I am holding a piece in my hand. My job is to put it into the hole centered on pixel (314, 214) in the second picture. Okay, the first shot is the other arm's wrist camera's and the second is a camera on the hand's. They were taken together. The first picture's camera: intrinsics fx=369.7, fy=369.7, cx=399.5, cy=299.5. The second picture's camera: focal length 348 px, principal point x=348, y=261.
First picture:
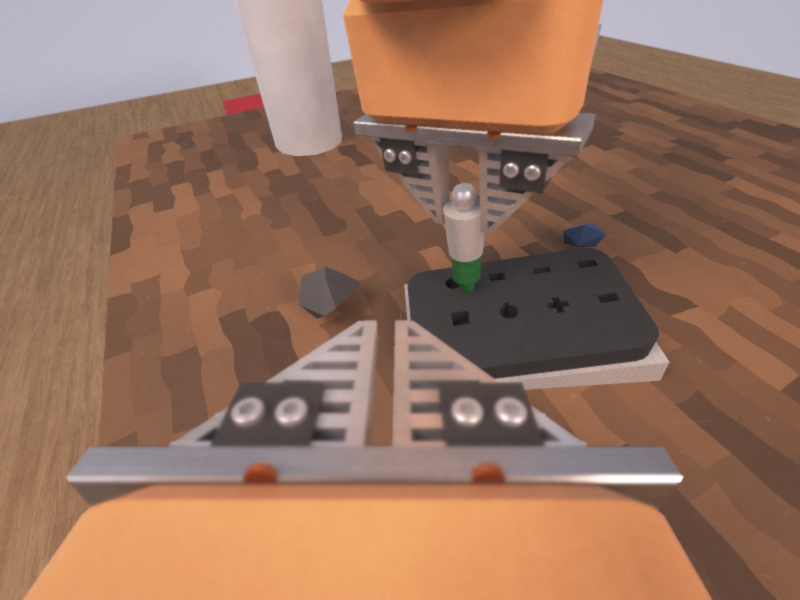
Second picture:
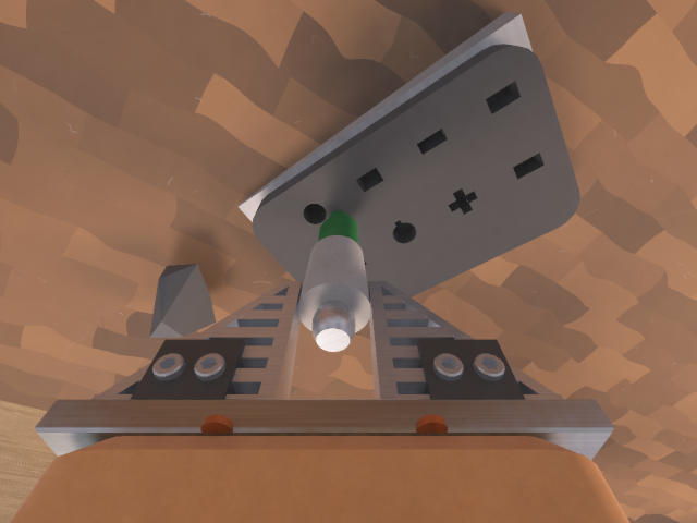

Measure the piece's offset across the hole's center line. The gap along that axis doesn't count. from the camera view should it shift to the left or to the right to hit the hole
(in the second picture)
to the left
